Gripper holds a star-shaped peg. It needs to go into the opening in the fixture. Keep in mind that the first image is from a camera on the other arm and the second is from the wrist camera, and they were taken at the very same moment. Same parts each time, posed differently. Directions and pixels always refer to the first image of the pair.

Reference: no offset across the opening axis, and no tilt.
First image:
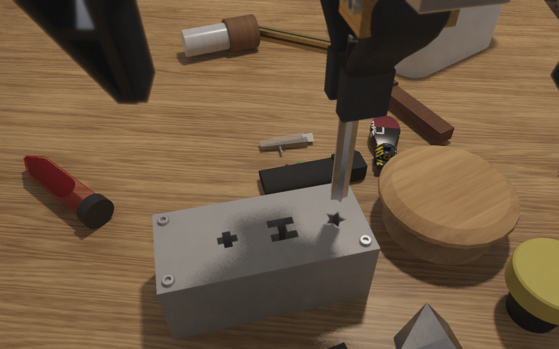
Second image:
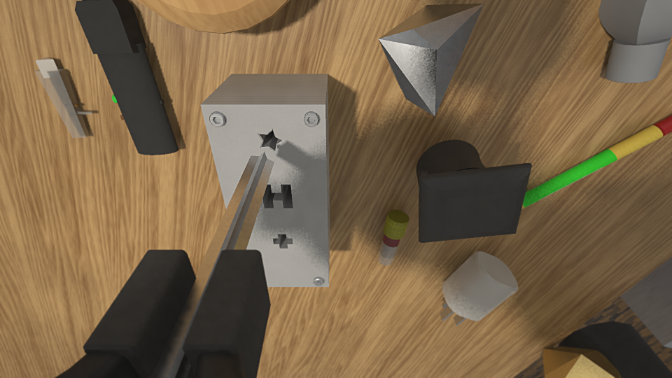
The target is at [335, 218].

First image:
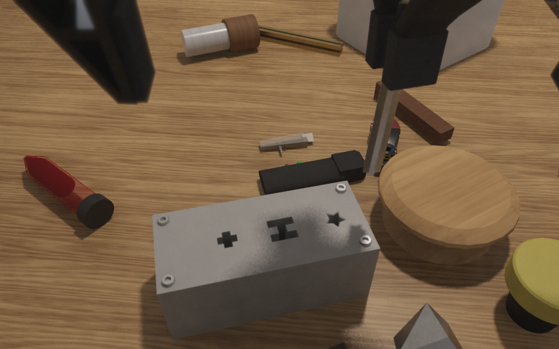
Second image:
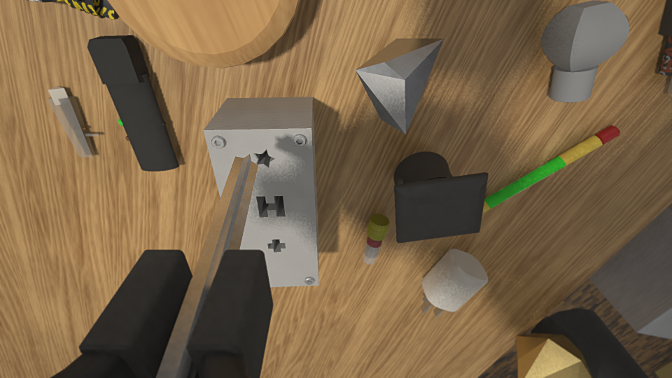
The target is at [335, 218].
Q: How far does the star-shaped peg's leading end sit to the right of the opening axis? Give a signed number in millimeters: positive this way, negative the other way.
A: 13.0
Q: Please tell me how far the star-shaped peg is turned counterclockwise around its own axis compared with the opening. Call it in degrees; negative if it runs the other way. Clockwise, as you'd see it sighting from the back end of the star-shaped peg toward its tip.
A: -10
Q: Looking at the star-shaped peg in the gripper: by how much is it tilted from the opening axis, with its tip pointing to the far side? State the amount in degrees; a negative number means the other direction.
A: 2
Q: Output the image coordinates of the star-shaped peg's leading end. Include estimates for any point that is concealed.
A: [370, 170]

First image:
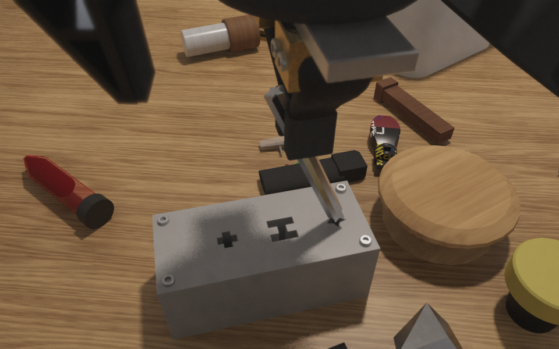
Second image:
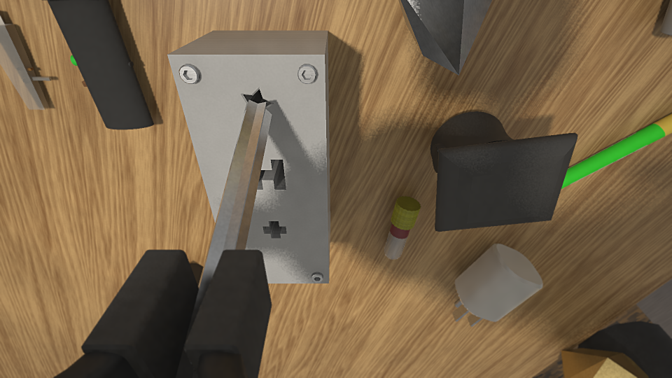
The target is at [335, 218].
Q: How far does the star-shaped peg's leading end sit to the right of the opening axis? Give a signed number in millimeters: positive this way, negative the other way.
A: 0.7
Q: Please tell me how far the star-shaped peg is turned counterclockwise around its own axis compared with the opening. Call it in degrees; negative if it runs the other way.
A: -27
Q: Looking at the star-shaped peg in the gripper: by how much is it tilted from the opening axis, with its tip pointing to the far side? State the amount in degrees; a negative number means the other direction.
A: 8
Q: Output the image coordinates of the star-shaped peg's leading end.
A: [336, 215]

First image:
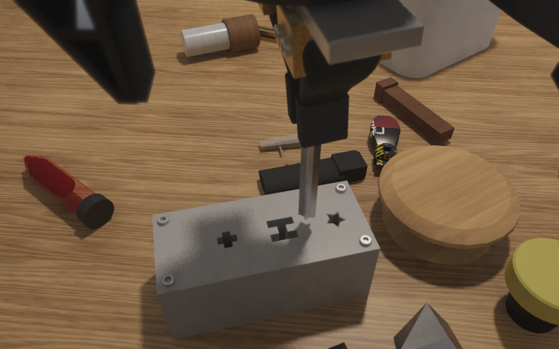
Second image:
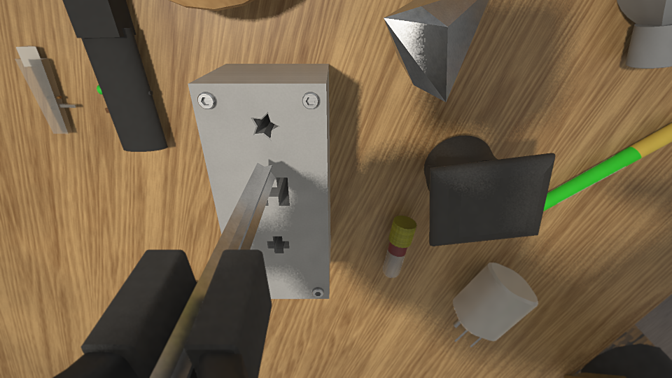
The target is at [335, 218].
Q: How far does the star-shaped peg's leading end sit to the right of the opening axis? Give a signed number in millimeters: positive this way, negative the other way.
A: -14.0
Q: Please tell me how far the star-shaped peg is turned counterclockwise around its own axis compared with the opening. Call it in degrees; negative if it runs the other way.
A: -28
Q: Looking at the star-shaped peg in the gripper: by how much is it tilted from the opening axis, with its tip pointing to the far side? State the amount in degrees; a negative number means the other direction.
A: 0
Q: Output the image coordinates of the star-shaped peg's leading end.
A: [307, 214]

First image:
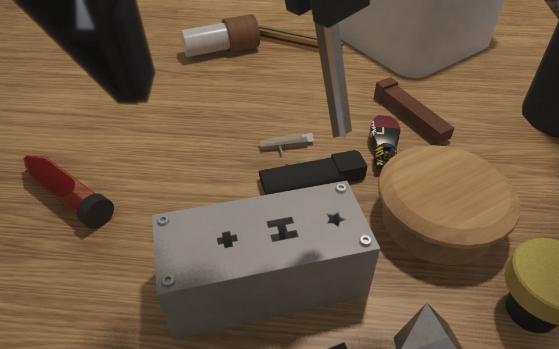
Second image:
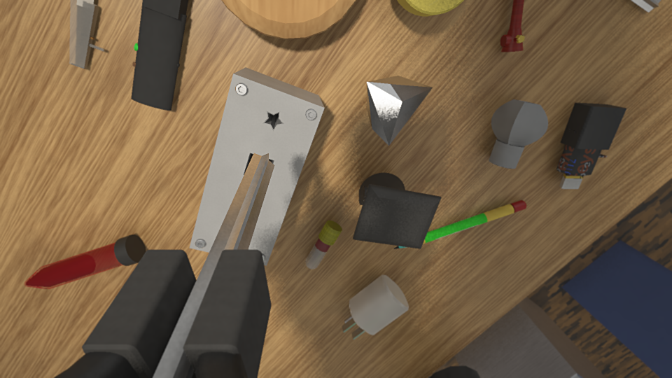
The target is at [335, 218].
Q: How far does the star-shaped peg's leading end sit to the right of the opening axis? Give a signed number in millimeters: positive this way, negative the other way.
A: -2.0
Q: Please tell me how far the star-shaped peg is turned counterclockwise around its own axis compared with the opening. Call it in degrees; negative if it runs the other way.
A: 3
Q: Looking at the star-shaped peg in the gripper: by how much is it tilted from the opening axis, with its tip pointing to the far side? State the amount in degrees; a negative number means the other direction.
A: 2
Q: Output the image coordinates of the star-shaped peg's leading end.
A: [341, 133]
